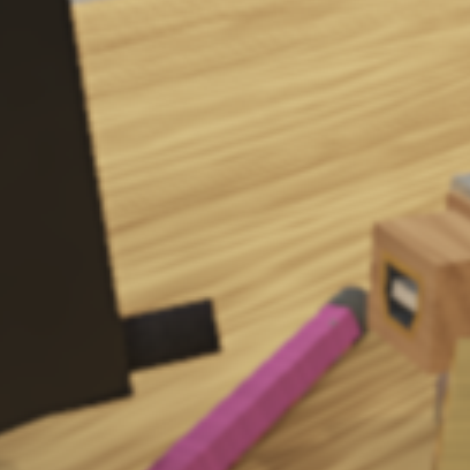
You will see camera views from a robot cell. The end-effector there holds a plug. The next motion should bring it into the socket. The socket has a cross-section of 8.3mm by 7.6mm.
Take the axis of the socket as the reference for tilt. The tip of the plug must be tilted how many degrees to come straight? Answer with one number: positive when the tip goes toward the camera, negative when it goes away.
-17°
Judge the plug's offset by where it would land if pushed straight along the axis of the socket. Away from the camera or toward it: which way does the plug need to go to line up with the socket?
toward
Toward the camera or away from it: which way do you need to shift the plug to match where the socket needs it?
Toward
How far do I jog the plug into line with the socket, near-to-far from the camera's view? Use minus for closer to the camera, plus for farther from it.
-4 mm
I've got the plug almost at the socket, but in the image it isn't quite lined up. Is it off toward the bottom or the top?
top
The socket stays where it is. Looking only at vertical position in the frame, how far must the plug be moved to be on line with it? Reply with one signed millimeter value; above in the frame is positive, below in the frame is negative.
-1 mm
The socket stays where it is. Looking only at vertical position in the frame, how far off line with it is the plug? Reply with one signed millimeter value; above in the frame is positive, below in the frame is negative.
+1 mm
